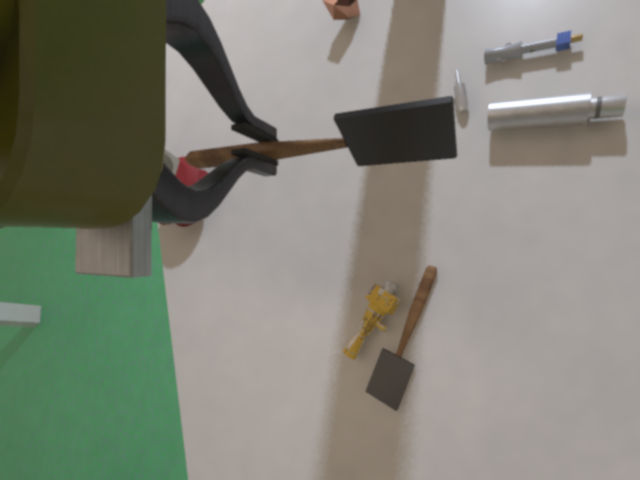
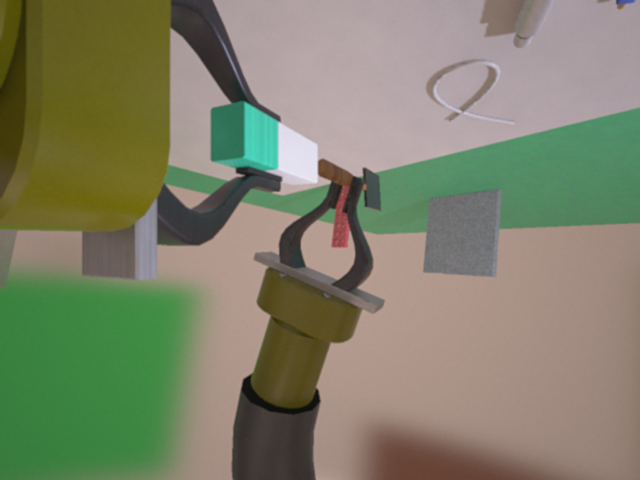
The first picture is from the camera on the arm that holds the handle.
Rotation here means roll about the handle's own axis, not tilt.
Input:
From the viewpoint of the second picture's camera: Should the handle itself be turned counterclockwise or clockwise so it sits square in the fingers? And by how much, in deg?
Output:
Clockwise, 22°
